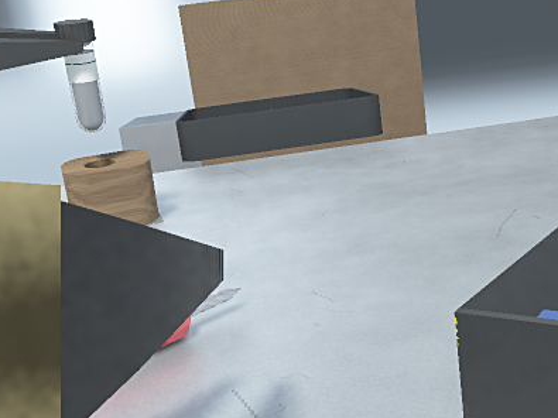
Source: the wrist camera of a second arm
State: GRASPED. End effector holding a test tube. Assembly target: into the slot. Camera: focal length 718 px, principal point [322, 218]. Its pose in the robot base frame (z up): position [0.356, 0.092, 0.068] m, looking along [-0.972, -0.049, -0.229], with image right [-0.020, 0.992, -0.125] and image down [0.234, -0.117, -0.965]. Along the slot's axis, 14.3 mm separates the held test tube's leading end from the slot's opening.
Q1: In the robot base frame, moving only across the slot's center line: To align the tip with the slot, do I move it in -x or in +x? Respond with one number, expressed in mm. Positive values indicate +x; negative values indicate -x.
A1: 0

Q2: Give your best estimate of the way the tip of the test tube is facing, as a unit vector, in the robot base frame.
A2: [-0.17, -0.07, -0.98]

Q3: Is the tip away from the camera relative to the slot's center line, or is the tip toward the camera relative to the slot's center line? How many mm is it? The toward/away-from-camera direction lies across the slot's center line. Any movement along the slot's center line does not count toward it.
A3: 0 mm

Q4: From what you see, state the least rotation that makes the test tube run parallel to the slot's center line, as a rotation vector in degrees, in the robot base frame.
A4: [0, 0, 0]

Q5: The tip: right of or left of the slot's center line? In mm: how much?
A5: 0 mm

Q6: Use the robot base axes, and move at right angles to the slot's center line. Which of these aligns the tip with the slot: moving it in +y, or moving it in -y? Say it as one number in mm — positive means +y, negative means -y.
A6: 0

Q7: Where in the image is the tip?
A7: [93, 131]

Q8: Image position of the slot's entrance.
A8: [99, 162]

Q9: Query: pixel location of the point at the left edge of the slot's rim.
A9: [84, 164]

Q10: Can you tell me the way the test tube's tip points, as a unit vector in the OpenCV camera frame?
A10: [0.05, 0.92, 0.40]

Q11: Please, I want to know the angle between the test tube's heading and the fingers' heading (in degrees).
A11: 90.0 degrees

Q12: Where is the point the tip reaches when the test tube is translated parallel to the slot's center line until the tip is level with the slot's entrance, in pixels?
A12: [99, 162]

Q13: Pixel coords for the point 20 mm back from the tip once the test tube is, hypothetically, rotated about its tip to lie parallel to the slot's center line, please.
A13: [85, 87]
